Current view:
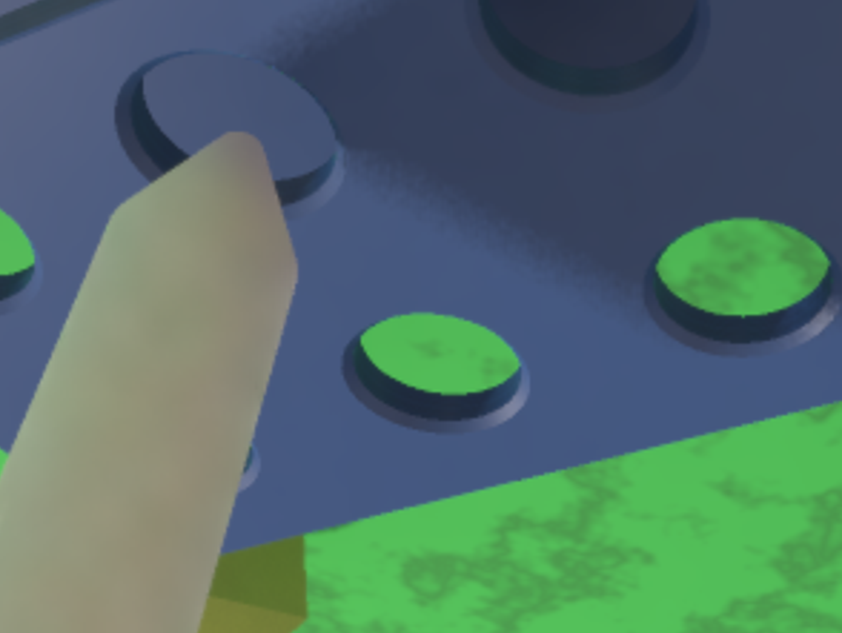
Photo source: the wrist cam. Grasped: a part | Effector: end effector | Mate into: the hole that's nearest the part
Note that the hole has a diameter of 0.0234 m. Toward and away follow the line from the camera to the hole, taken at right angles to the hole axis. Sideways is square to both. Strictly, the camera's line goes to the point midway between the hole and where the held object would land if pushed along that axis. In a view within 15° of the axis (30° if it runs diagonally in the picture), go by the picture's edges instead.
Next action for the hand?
It's lined up and straight, so slide it straight in.
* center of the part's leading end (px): (241, 147)
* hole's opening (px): (232, 142)
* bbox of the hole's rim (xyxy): [127, 60, 334, 215]
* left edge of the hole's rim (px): (128, 104)
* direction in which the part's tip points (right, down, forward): [0.01, -0.75, 0.66]
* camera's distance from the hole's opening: 16.8 cm
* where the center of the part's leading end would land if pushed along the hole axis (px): (244, 140)
